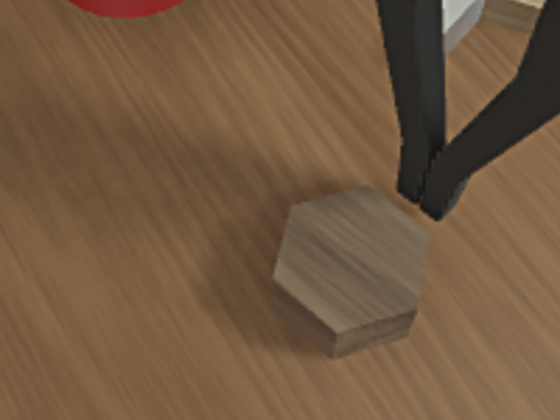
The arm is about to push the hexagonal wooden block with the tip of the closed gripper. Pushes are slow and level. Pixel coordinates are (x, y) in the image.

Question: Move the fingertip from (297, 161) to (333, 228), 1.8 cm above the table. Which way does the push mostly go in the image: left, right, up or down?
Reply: down

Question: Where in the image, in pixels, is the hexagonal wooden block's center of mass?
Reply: (350, 272)

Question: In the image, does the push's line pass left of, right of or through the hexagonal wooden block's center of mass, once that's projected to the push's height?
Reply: Through it

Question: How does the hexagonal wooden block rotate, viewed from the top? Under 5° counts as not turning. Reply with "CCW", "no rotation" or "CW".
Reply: no rotation
